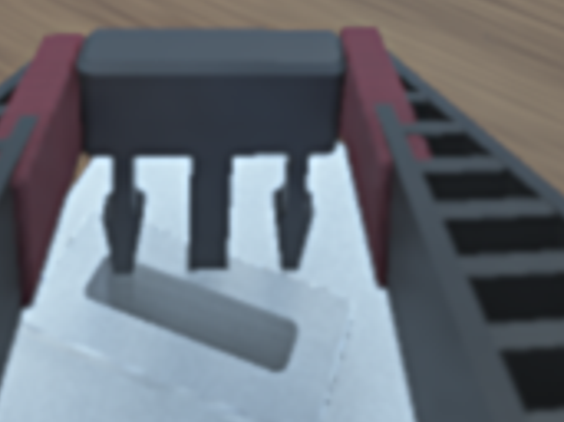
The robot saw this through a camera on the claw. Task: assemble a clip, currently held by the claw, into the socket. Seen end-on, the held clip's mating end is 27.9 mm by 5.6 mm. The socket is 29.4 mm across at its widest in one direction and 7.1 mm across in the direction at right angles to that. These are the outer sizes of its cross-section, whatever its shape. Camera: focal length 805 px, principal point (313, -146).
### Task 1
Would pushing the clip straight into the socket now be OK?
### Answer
No. Tilt the clip's rear end 8 degrees to the near side, pivoting on its lower end. Roll it 23 degrees clockwise, as seen from its rear end. Move the clip 2.4 mm left and 5.4 mm to the near side. Then guide it straight in.

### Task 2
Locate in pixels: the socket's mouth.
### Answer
(190, 309)

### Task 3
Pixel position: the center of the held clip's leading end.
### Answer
(208, 255)

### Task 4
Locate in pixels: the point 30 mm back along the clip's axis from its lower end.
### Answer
(214, 78)

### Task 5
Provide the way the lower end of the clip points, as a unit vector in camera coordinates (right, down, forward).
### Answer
[-0.08, 0.92, 0.38]

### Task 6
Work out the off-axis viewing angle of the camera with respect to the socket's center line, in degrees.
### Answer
30 degrees

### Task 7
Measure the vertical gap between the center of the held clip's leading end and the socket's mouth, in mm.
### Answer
3.2 mm

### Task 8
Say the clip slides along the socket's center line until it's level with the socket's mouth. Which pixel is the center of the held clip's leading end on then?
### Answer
(207, 269)

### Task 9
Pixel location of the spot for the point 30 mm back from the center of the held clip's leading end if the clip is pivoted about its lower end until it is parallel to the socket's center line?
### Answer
(208, 102)
